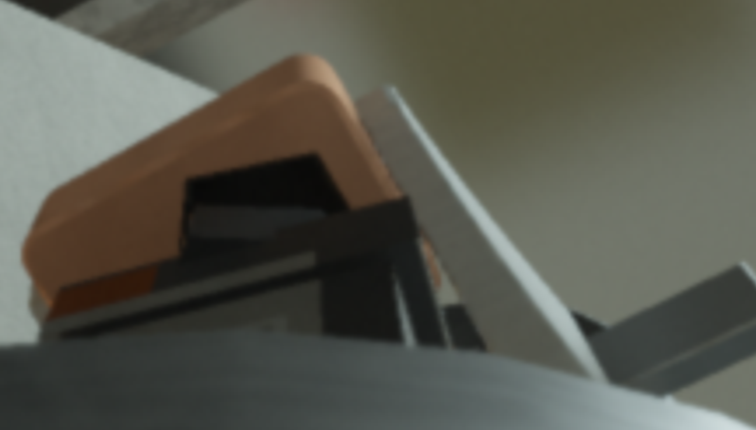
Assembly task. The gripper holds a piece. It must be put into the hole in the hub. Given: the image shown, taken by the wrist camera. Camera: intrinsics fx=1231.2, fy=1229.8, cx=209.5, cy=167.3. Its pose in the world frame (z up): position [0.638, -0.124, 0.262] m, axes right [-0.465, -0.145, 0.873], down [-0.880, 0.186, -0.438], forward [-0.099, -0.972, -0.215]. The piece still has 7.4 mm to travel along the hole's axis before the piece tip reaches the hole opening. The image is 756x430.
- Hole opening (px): (269, 249)
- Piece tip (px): (256, 283)
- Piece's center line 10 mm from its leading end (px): (253, 318)
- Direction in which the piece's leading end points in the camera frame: [0.07, -0.31, 0.95]
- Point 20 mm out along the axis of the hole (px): (272, 316)
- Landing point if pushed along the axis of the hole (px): (256, 259)
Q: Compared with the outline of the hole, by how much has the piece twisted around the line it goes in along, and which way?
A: Clockwise, 13.3°.
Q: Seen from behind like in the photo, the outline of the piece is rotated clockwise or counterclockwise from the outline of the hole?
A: clockwise
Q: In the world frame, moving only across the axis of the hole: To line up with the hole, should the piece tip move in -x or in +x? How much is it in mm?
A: 0.4 mm +x
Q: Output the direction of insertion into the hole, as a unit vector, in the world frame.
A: [0.16, -0.99, -0.04]
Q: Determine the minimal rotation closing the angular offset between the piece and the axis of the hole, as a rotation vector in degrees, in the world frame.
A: [2, 0, 1]
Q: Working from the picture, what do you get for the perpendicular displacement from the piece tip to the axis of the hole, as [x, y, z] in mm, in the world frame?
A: [0.4, 0.0, 2.1]
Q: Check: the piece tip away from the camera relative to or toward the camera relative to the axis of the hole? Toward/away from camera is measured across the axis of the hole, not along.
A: Away
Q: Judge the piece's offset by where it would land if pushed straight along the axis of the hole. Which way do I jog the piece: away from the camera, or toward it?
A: toward
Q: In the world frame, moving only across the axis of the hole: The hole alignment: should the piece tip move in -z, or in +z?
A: +z
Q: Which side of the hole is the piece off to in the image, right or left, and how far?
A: Left, 1.7 mm
